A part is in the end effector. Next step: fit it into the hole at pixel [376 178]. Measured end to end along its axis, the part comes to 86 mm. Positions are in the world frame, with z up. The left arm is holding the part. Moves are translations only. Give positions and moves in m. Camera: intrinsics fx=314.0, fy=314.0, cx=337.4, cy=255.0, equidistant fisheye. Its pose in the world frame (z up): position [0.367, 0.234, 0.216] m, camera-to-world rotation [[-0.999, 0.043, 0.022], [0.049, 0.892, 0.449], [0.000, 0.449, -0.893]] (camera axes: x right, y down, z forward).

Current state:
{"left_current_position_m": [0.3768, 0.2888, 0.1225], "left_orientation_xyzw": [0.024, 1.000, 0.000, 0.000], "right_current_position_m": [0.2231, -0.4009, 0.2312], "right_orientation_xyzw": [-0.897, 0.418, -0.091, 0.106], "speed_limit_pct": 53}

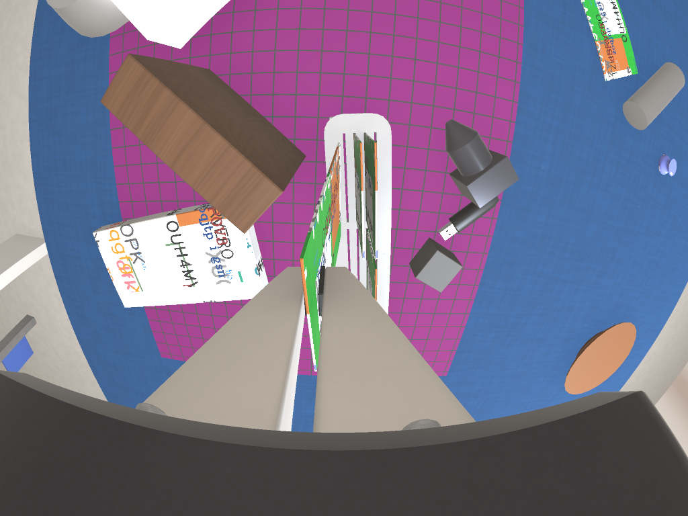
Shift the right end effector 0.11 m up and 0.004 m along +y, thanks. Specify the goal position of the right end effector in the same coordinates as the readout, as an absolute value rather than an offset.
[0.2231, -0.3969, 0.3412]
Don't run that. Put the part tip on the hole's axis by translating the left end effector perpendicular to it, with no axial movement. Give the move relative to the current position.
[-0.0217, -0.0009, 0.0000]
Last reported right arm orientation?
[-0.897, 0.418, -0.091, 0.106]
